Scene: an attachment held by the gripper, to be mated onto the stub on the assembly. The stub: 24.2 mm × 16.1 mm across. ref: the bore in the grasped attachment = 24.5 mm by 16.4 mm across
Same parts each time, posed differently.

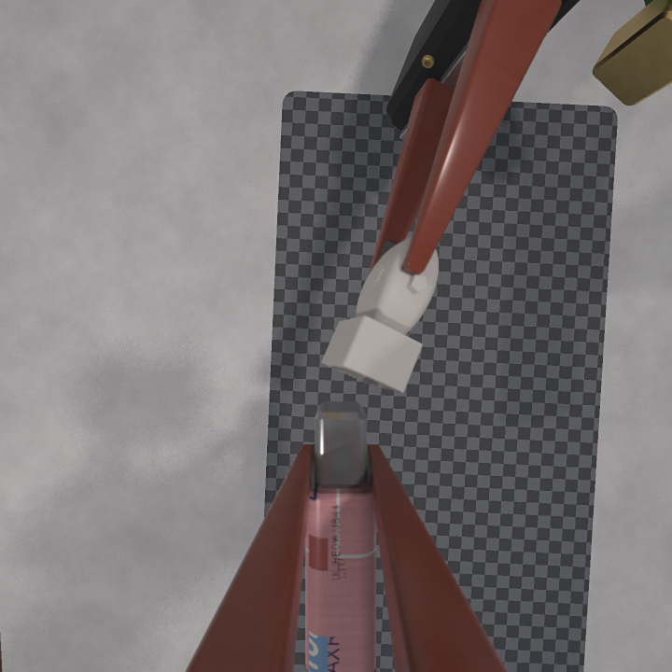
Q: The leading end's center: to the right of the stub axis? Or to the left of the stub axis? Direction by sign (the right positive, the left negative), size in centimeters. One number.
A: 0.6
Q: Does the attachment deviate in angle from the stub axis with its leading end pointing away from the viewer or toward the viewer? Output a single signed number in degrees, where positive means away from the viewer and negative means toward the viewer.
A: -10
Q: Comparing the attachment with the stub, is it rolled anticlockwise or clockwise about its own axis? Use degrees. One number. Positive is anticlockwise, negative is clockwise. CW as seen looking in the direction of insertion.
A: 15
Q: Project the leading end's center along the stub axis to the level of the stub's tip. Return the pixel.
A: (358, 406)

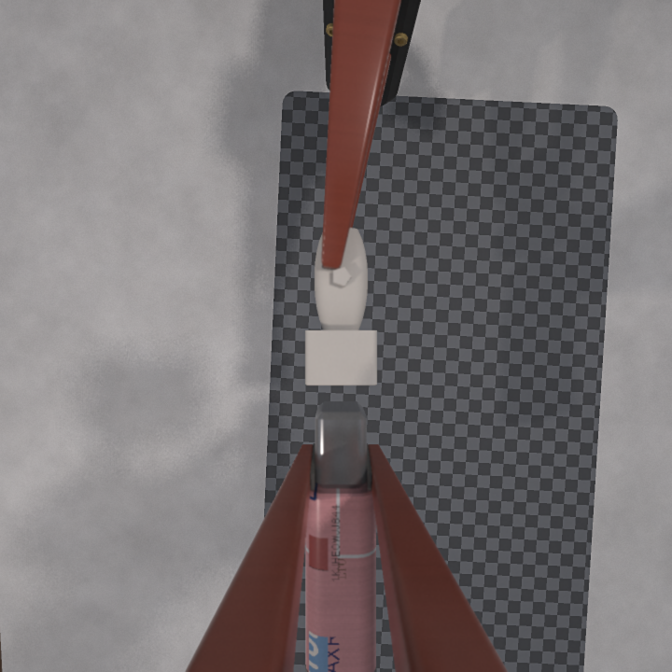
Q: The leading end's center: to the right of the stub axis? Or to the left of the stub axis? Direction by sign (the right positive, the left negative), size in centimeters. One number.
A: 0.0
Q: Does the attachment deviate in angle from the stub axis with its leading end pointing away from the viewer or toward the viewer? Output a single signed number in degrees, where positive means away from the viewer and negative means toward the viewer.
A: 0
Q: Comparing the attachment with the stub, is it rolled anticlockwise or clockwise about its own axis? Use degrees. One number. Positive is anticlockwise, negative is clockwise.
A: 0
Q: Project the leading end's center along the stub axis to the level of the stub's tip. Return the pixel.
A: (340, 406)

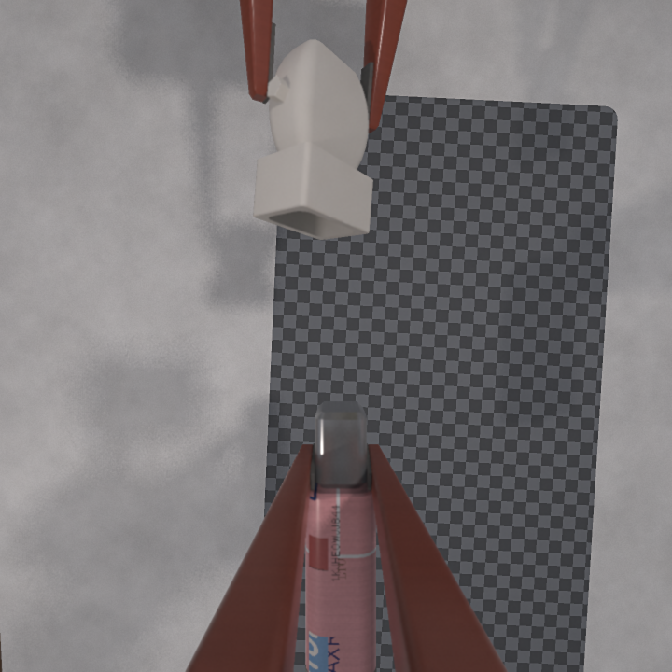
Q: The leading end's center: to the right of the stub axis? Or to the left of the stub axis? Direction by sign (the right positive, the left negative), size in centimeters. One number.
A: -0.9
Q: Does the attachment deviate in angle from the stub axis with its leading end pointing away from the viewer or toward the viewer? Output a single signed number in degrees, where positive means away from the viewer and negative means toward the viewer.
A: 0
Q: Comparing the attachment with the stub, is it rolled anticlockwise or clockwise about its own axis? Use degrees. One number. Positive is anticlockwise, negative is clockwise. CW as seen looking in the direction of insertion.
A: -41
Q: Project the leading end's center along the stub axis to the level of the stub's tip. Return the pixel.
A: (313, 414)

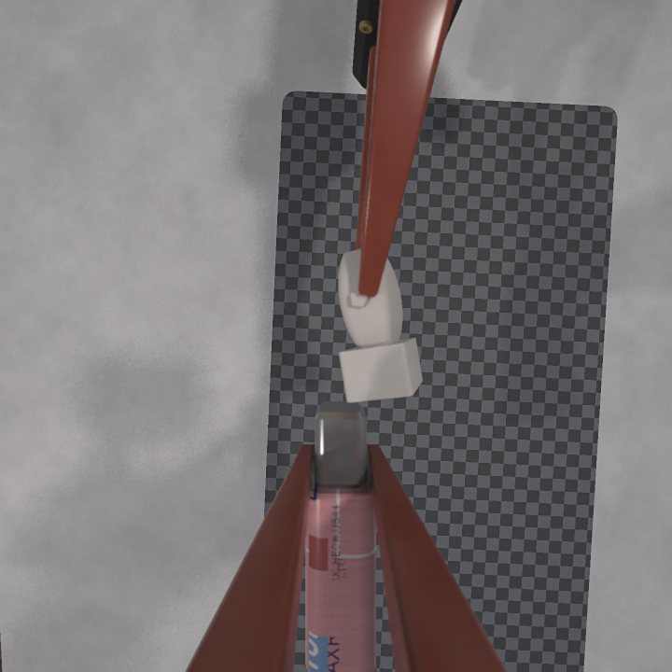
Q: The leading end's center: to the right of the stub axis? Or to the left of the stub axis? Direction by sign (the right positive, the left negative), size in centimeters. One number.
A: 1.6
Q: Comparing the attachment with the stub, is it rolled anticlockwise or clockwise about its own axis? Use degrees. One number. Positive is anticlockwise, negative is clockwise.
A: -18
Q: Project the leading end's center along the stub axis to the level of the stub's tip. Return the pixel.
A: (387, 403)

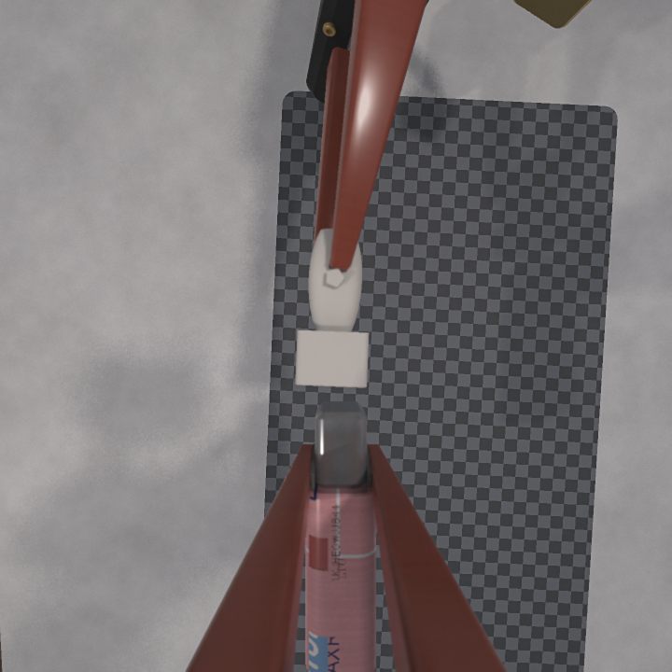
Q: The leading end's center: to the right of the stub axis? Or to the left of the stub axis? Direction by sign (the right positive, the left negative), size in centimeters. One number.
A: -0.3
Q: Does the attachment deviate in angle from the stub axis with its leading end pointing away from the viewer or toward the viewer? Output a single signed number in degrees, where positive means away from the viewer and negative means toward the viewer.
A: 0
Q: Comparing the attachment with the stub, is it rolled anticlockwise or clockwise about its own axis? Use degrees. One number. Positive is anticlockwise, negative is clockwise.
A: -1
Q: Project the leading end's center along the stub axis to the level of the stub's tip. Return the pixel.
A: (332, 406)

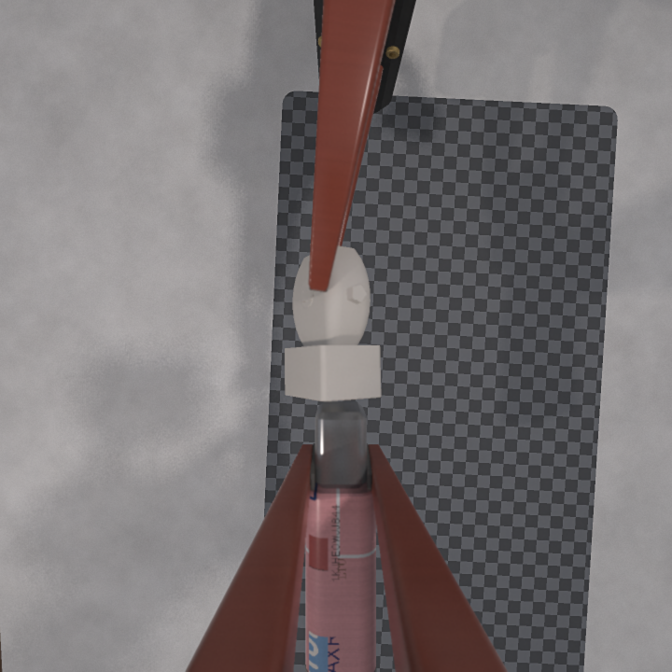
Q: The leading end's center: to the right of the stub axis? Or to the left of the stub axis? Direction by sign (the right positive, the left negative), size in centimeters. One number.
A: -0.3
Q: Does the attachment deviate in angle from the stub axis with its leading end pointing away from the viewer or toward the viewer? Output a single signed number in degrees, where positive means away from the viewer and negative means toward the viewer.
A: -4
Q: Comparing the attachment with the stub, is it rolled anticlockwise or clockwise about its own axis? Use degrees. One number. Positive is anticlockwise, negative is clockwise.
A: 30
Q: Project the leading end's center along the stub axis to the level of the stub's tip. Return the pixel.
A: (330, 406)

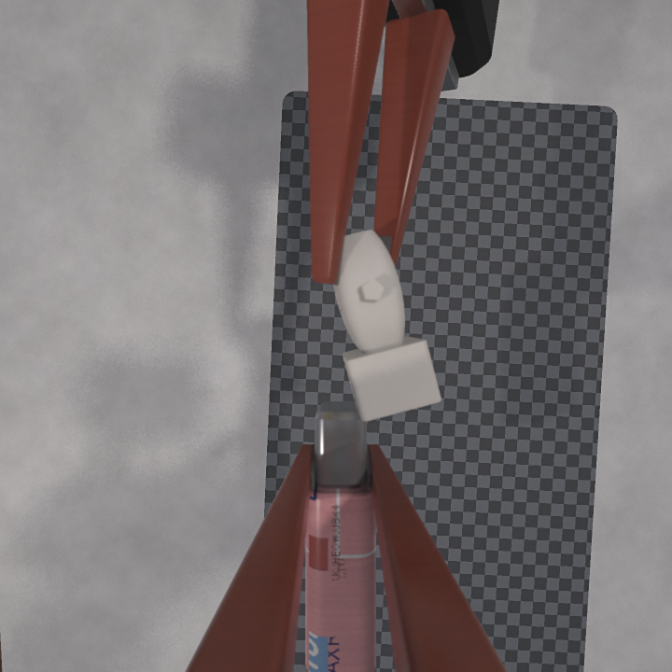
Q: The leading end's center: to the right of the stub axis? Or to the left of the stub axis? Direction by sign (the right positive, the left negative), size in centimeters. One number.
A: 1.6
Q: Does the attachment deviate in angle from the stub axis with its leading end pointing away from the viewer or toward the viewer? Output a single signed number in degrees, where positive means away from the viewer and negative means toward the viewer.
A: 3
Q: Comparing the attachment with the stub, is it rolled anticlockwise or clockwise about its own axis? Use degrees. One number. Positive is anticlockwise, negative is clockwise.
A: 1
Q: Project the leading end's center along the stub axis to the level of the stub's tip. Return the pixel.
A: (393, 416)

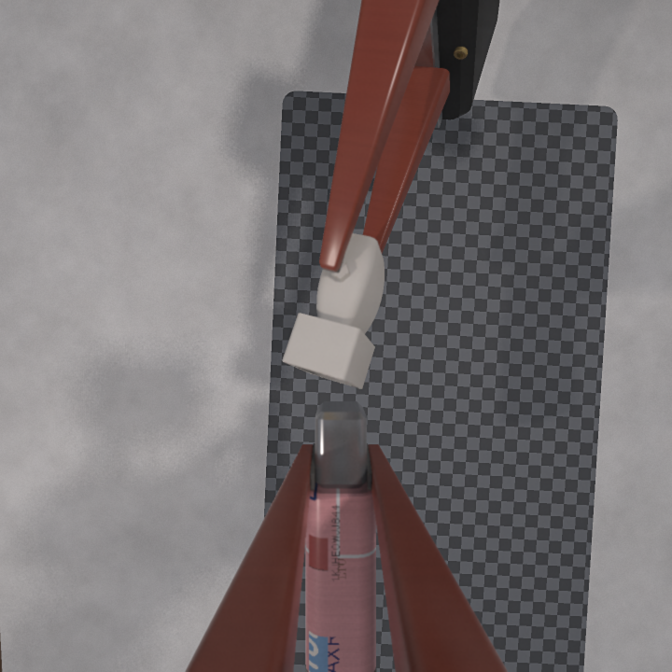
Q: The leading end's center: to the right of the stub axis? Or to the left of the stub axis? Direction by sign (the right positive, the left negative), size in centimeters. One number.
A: -0.5
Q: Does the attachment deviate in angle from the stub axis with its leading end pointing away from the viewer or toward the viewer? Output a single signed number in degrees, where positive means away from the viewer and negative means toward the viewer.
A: -9
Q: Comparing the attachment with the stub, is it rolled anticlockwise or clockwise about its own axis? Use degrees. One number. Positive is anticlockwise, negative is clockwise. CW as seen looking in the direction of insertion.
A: -17
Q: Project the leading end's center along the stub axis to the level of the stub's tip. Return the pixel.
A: (324, 404)
